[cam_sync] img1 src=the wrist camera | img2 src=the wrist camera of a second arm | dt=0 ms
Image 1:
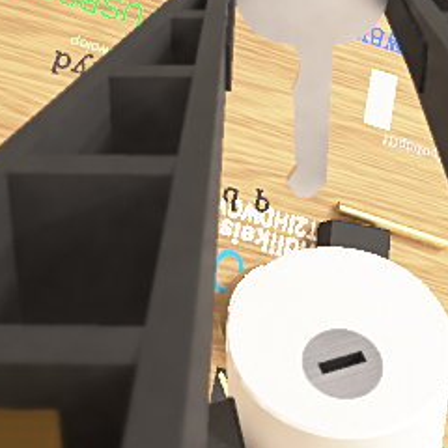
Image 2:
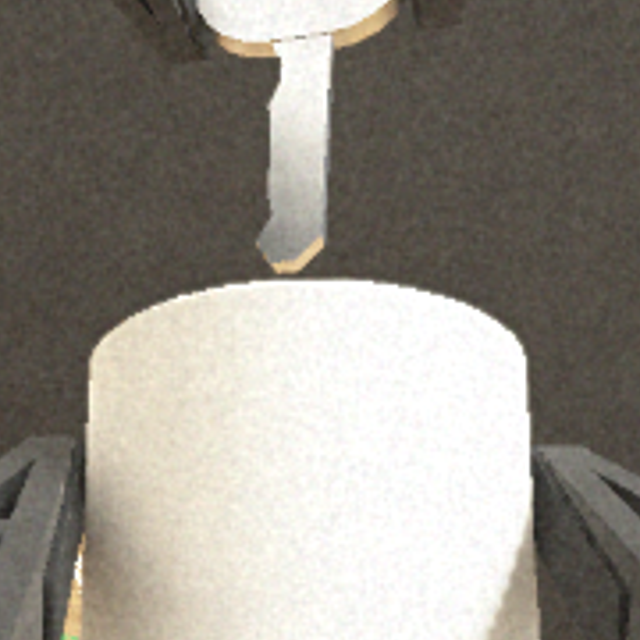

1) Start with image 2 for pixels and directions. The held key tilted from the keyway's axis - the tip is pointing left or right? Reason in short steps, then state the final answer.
Tip at x=285, y=267
30 mm back along its center line: x=299, y=45
If it were straight, that would be at x=284, y=23
The difference has a component of 14.7 px right
At about 8.88 px/mm, that's 14.7 / 8.88 = 1.7 mm
Its tail end leans asin(1.7 / 30) = 3° that way, so its tip points left
Final answer: left
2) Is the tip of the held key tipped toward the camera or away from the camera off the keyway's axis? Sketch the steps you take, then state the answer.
Tip at x=285, y=267
30 mm back along its center line: x=299, y=45
If it were straight, that would be at x=284, y=23
The difference has a component of 20.0 px away from the camera
At about 5.16 px/mm, that's 20.0 / 5.16 = 3.9 mm
Its tail end leans asin(3.9 / 30) = 7° that way, so its tip points toward the camera
Final answer: toward
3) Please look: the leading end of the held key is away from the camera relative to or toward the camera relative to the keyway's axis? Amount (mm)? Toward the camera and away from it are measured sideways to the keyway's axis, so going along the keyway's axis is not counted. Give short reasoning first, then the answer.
Image 2: tip at x=285, y=267, keyway at x=287, y=342
Image 1: tip at x=304, y=194, keyway at x=342, y=362
Let g be the gap along the axis, d the offset away from image 2's camera, and s the offset to the right in image 2
s ≈ -0.2 mm
In image 2 it looks 7.9 mm out along the axis: 0.92 g - 0.39 d = 7.9
In image 1 it looks 26.8 mm out along the axis: 0.62 g + 0.73 d + 0.3 s = 26.8
Solving: g = 17.8 mm, d = 21.7 mm
Final answer: away, 21.7 mm
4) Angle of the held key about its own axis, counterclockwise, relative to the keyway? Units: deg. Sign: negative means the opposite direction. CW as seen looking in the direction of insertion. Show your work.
Across its tip, its midline runs from x=274, y=268 to x=295, y=266
Matched to the keyway, that would run from x=274, y=266 to x=296, y=267
So it's rolled about 18° clockwise
Final answer: -18
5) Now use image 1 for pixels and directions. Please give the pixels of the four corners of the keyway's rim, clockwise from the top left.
x=317, y=363, x=361, y=350, x=367, y=361, x=322, y=374
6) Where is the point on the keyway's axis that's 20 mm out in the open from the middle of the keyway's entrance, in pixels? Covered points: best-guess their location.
x=347, y=276
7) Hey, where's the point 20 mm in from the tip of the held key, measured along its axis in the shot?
x=307, y=94
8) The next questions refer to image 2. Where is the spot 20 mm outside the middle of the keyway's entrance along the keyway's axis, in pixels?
x=286, y=142
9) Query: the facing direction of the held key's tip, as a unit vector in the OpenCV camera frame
[-0.07, 0.90, -0.43]
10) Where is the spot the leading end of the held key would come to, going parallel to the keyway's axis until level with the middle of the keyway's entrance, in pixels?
x=285, y=426
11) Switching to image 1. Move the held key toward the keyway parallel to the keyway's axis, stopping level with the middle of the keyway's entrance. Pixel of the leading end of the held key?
x=302, y=266
